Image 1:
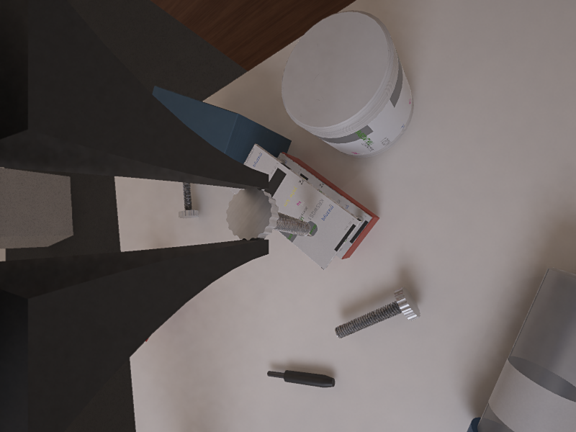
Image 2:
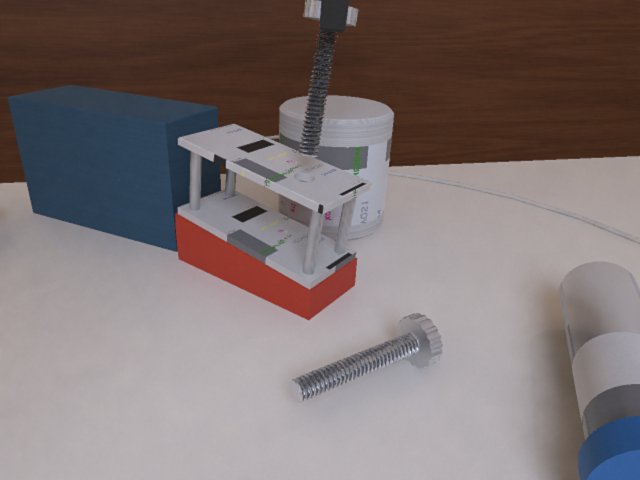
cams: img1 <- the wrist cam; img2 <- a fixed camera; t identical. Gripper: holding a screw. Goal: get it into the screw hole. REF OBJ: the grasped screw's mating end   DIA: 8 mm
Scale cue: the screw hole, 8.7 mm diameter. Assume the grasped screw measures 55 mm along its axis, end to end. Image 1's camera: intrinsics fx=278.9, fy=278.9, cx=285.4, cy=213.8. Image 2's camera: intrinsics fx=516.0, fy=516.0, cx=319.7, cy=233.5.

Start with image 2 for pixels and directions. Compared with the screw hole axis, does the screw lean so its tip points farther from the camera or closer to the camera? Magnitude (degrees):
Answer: 11° closer
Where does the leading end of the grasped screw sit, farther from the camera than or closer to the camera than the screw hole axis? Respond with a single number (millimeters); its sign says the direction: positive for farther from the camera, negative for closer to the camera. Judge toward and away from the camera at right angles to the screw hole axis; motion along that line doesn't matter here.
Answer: 0.7
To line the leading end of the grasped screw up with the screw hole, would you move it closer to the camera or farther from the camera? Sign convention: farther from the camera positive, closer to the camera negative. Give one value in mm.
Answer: -0.7
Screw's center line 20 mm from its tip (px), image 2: [316, 103]
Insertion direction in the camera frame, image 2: [-0.15, 0.85, 0.50]
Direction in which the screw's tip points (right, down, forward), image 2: [-0.16, 0.93, 0.33]
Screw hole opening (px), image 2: [304, 177]
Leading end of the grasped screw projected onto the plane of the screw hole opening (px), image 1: [310, 227]
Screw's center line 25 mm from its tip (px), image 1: [283, 223]
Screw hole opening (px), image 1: [310, 228]
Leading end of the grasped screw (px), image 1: [303, 228]
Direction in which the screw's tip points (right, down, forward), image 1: [0.42, 0.15, 0.90]
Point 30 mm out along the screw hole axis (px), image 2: [315, 104]
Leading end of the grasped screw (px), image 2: [308, 155]
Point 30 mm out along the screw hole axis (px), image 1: [286, 234]
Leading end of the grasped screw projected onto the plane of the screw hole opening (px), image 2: [304, 176]
